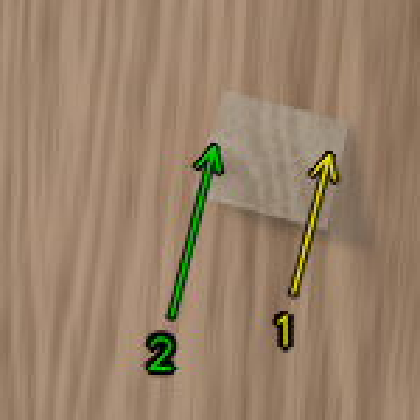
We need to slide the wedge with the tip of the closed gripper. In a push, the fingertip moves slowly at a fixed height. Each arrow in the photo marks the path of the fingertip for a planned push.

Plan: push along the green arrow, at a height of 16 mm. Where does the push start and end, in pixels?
From [171, 316] to [213, 147]

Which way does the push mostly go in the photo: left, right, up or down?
up

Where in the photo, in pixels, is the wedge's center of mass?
[270, 171]

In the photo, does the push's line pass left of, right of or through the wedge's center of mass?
Left of it

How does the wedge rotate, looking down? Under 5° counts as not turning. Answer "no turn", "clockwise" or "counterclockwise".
clockwise
